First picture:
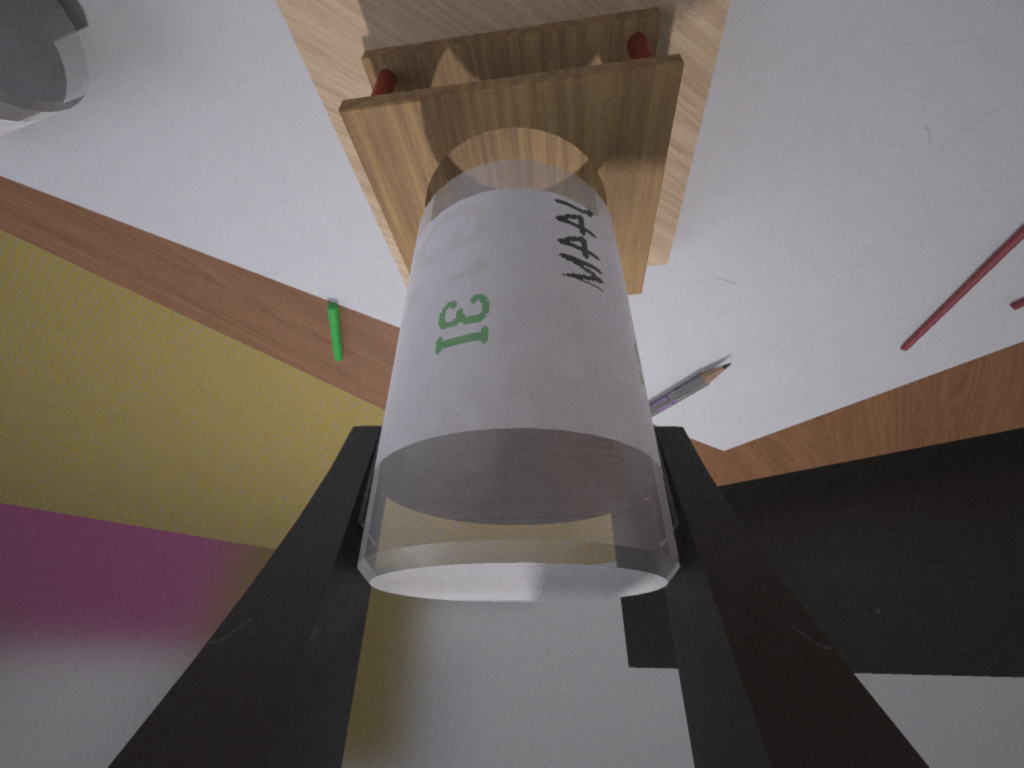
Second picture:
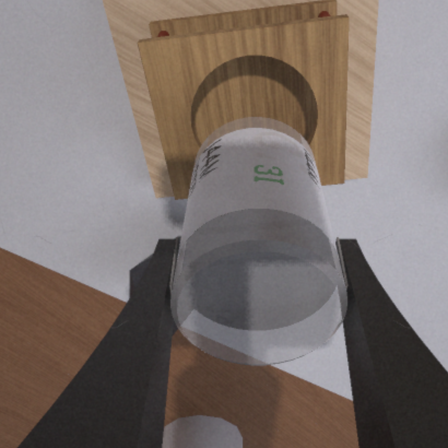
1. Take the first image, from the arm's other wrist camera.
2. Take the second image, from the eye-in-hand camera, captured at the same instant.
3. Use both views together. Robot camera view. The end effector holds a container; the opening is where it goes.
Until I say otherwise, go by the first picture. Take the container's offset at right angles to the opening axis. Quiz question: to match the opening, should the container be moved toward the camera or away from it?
Away from it
